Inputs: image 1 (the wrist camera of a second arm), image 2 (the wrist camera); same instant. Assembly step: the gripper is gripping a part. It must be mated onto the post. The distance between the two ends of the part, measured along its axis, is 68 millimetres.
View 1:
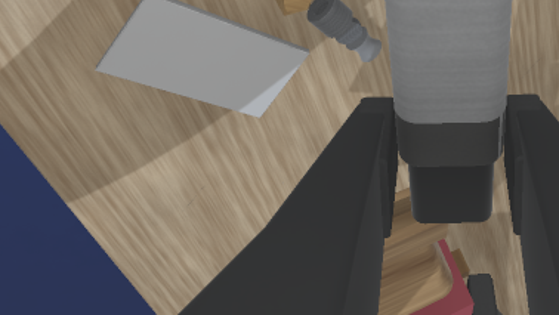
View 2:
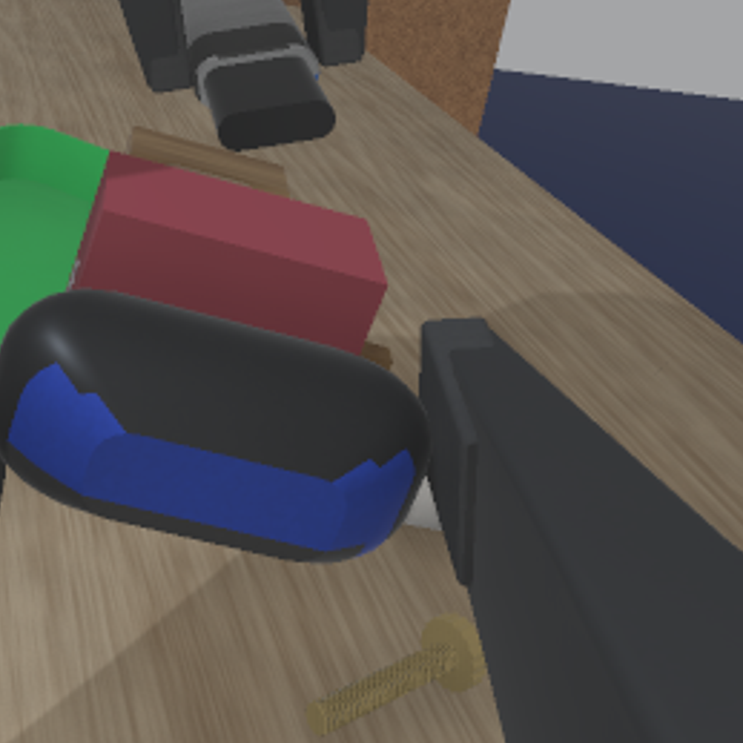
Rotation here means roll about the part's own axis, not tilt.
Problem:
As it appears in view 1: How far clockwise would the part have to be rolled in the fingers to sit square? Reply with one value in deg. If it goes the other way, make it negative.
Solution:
20

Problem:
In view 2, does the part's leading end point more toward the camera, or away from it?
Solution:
away
